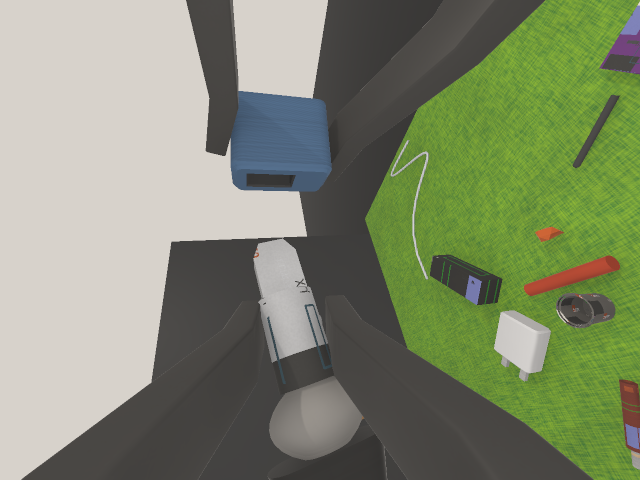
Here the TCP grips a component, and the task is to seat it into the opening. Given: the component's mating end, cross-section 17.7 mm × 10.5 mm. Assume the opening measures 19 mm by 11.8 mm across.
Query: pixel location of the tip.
(270, 244)

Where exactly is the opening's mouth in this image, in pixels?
(270, 181)

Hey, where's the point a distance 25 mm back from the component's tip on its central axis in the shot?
(285, 298)

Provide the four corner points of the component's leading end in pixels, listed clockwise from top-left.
(258, 243), (282, 238), (281, 244), (258, 249)

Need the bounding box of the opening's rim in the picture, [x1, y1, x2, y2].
[248, 174, 293, 186]

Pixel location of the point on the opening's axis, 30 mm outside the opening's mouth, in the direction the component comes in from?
(273, 247)

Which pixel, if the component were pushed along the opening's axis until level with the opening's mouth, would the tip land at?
(268, 186)

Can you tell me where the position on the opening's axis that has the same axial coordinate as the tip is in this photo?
(273, 241)

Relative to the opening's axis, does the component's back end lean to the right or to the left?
Right

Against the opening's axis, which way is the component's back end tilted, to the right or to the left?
Right

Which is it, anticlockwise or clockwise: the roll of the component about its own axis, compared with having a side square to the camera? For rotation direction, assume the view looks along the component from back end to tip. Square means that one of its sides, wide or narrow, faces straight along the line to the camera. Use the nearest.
Clockwise

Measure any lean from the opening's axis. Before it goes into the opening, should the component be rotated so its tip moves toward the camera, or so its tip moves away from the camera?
It should be rotated so its tip moves toward the camera.

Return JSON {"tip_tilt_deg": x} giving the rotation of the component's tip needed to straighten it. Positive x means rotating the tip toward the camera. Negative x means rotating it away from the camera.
{"tip_tilt_deg": 13.5}

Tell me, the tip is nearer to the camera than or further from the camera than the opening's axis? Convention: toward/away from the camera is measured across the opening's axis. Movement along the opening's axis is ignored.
Further

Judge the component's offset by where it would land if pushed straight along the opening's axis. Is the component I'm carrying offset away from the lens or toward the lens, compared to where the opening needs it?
It's offset away from the lens.

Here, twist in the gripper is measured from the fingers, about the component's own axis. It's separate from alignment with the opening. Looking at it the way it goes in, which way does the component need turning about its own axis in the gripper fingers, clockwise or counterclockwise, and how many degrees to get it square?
7.3° counterclockwise

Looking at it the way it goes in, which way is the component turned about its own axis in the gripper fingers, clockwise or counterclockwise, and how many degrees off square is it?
7.3° clockwise
